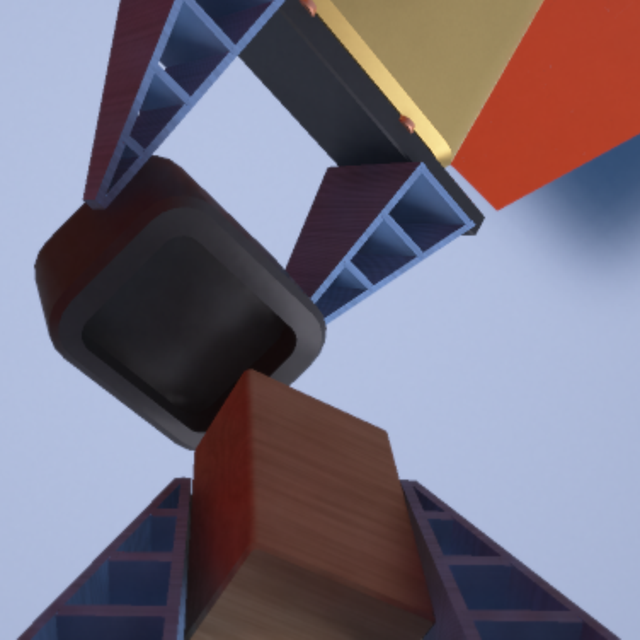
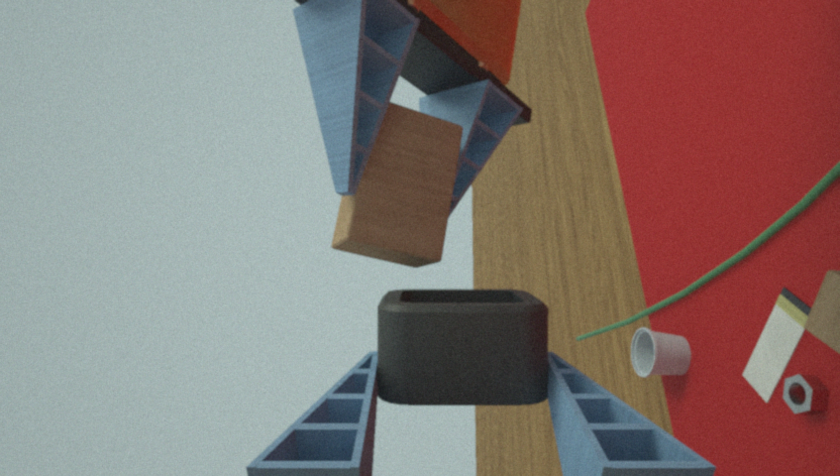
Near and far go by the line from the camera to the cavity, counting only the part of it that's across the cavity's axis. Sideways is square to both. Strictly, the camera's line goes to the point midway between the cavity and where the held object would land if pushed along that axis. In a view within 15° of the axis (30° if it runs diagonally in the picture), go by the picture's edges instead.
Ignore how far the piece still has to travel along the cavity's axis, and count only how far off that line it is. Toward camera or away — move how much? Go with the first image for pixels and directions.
20.9 mm toward the camera.
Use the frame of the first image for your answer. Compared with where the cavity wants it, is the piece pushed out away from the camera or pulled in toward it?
Pushed out
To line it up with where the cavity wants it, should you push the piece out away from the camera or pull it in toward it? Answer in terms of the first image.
Pull in
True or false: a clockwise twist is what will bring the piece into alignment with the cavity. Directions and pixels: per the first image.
True
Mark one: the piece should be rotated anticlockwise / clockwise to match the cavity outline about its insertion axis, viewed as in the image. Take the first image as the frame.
clockwise
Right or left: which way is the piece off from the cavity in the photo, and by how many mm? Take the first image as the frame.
Right, 5.4 mm
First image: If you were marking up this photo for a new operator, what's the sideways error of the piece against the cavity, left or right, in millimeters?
Right, 5.4 mm
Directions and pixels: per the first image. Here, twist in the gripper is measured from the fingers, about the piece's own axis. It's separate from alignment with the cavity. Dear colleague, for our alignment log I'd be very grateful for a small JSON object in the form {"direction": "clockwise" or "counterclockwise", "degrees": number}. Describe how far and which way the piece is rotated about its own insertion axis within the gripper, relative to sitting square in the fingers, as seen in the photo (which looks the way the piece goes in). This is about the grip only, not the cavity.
{"direction": "clockwise", "degrees": 27}
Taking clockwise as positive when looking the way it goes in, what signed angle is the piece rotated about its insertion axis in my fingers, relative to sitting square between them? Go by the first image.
27°
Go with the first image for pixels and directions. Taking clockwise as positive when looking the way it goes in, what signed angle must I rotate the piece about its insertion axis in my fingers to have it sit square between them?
-27°
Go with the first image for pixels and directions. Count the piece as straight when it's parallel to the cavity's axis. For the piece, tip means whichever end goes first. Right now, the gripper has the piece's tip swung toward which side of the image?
Right
